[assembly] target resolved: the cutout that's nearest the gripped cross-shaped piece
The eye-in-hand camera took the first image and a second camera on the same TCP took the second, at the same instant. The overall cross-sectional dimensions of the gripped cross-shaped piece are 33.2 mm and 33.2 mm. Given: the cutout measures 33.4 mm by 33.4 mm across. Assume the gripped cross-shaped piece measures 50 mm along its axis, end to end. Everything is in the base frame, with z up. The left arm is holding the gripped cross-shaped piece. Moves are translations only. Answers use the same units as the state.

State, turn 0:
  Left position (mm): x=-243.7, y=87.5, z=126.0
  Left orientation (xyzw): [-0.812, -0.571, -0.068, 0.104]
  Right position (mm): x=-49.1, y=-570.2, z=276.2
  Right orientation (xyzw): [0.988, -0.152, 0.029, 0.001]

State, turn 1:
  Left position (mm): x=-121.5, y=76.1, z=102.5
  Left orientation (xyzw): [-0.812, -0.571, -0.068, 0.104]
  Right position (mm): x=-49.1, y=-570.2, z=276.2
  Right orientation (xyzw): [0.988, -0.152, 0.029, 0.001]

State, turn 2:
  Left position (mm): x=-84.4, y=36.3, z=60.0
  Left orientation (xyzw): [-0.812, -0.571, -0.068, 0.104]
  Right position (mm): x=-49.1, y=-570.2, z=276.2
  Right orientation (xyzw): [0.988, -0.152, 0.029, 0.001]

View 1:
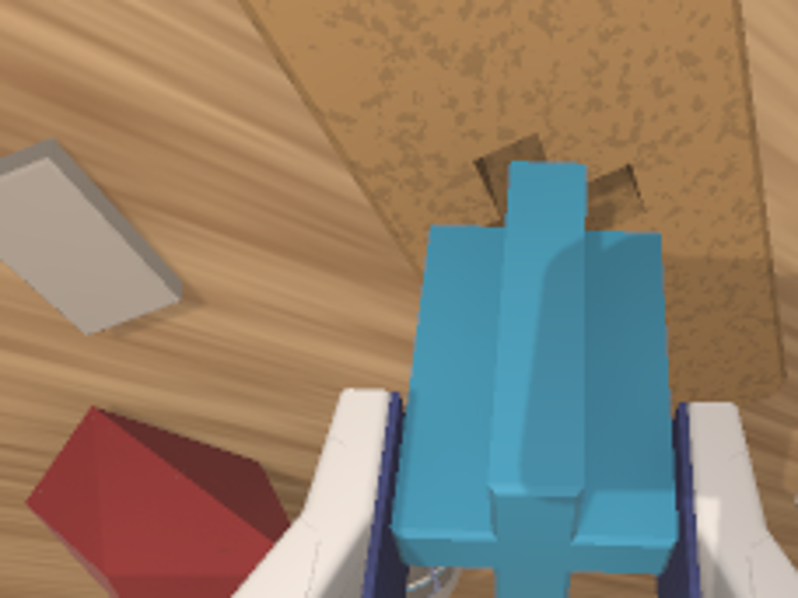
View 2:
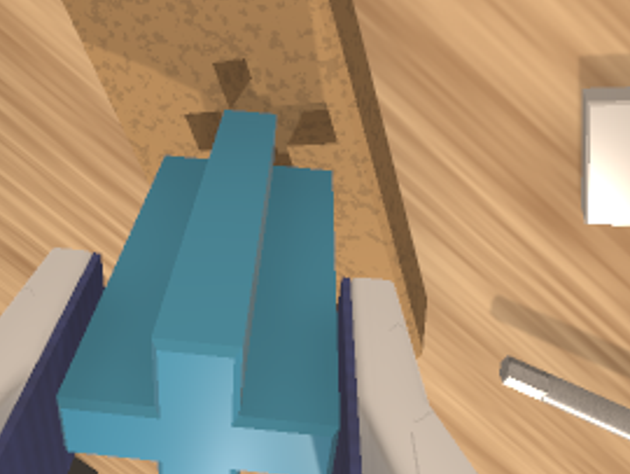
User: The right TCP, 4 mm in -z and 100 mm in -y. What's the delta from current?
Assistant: x=0.0, y=-100.0, z=-4.0

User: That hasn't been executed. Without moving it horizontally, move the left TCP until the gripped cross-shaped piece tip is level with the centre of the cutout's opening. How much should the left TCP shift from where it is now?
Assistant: x=0.0, y=0.0, z=-10.7
